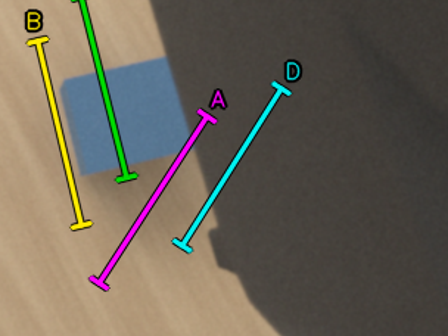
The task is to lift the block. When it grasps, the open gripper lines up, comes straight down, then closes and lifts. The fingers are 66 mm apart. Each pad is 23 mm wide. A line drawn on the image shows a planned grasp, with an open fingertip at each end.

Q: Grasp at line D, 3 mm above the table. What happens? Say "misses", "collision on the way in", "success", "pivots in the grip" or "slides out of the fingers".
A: misses
